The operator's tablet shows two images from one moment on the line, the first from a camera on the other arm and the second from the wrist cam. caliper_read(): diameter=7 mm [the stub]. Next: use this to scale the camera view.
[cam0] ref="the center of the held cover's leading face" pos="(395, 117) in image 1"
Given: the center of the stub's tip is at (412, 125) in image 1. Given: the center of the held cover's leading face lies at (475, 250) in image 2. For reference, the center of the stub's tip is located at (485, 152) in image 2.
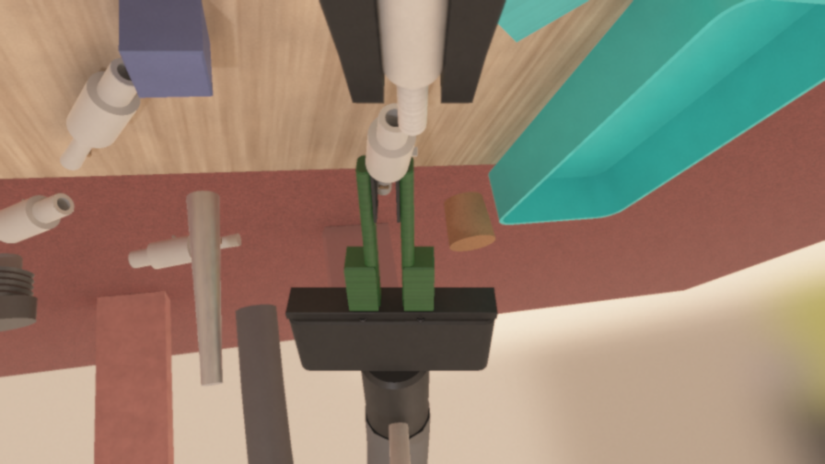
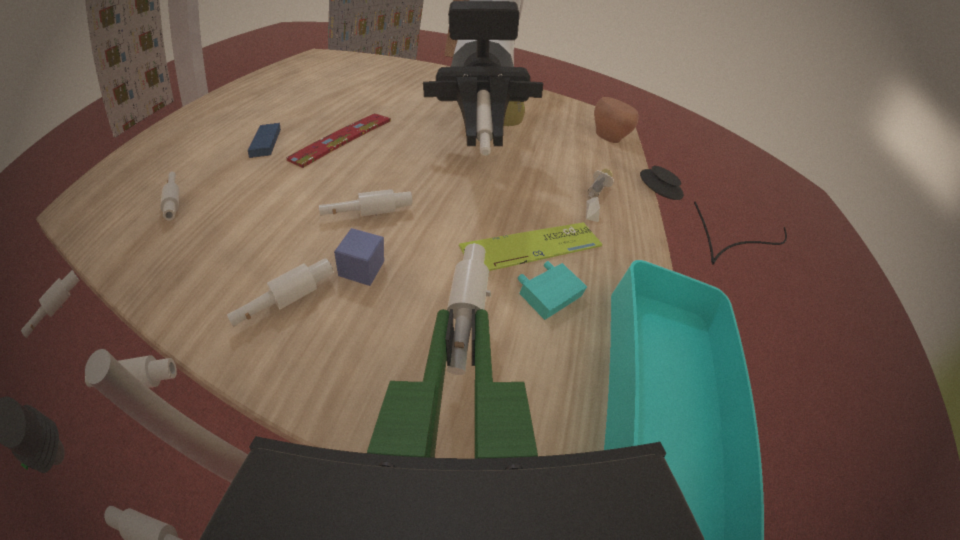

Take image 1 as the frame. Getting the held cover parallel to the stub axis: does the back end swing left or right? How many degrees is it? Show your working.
Leading end at (395, 117)
50 mm back along its center line: (386, 166)
If it were straight, that would be at (398, 173)
The difference has a component of 11.8 px left
At about 2.15 px/mm, that's 11.8 / 2.15 = 5.5 mm
Its back end leans asin(5.5 / 50) = 6° that way, so its leading end points right
Answer: Right, 6°
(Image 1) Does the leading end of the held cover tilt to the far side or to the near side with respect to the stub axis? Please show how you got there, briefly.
Leading end at (395, 117)
50 mm back along its center line: (386, 166)
If it were straight, that would be at (398, 173)
The difference has a component of 7.1 px to the far side
At about 1.96 px/mm, that's 7.1 / 1.96 = 3.6 mm
Its back end leans asin(3.6 / 50) = 4° that way, so its leading end points to the near side
Answer: Near side
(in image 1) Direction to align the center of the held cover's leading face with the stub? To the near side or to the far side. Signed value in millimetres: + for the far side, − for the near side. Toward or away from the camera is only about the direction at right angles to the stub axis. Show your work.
Image 1: leading end at (395, 117), stub at (412, 125)
Image 2: leading end at (475, 250), stub at (485, 152)
Let g be the gap along the axis, d the offset away from image 1's camera, and s the offset to the right in image 1
s ≈ -5.1 mm
In image 1 it looks -2.8 mm out along the axis: 0.49 g - 0.87 d - 0.03 s = -2.8
In image 2 it looks 58.7 mm out along the axis: 0.47 g + 0.88 d + 0.07 s = 58.7
Solving: g = 58.1 mm, d = 36.1 mm
Answer: -36.1
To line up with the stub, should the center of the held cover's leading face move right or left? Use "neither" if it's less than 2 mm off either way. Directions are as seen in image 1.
Right
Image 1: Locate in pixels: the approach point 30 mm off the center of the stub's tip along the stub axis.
(412, 175)
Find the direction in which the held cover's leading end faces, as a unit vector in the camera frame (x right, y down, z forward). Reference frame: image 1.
[0.11, -0.25, -0.96]
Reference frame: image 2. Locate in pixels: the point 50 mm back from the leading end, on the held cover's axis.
(463, 321)
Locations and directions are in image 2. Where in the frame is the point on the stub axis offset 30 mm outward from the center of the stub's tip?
(486, 175)
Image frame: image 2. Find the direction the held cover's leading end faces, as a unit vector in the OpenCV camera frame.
[0.11, -0.77, 0.62]
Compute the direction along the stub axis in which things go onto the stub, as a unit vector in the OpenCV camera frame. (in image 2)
[0.00, -0.73, 0.68]
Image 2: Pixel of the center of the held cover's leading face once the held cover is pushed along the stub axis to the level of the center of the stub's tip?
(475, 195)
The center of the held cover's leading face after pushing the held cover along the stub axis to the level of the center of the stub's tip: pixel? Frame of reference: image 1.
(388, 8)
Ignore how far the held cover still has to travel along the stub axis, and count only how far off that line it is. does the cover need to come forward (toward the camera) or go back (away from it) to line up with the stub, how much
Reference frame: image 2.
forward, 35.9 mm
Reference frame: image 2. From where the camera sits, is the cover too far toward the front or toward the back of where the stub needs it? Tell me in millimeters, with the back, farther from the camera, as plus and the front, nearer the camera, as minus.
+35.9 mm
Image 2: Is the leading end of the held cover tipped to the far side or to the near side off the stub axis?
Near side
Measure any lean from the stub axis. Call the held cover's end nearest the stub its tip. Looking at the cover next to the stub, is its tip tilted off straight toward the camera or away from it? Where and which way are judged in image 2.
Its tip is tilted off toward the camera.
